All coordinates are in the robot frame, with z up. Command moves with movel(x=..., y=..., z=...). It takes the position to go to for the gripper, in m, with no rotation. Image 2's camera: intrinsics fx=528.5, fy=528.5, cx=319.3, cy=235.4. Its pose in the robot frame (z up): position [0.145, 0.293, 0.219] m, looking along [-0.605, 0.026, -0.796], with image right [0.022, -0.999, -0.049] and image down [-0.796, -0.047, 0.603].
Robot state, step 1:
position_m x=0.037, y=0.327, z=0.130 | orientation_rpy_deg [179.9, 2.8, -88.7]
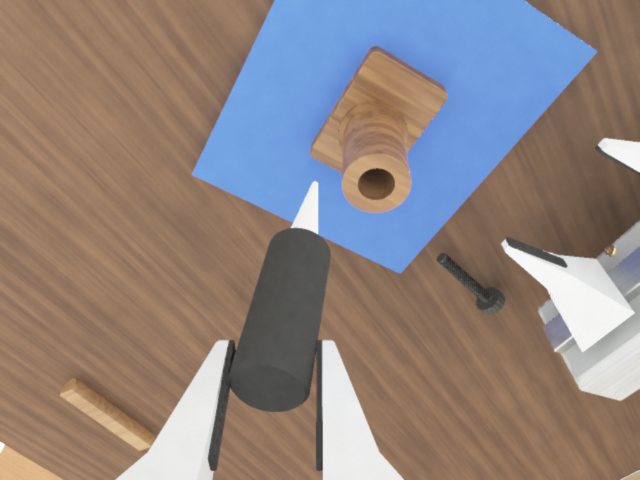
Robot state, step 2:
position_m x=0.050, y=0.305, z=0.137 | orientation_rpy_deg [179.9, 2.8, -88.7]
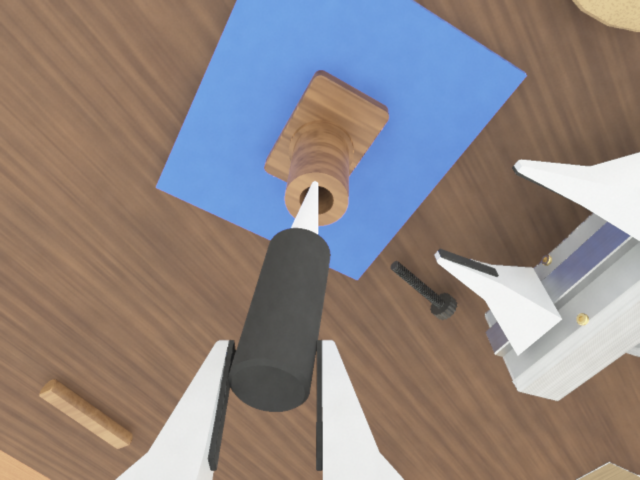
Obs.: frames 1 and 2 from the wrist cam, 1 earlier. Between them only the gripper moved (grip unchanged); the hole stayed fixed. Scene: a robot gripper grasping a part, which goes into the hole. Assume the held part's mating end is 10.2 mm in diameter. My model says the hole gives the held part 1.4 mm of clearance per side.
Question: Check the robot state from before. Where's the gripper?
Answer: x=0.050, y=0.305, z=0.137
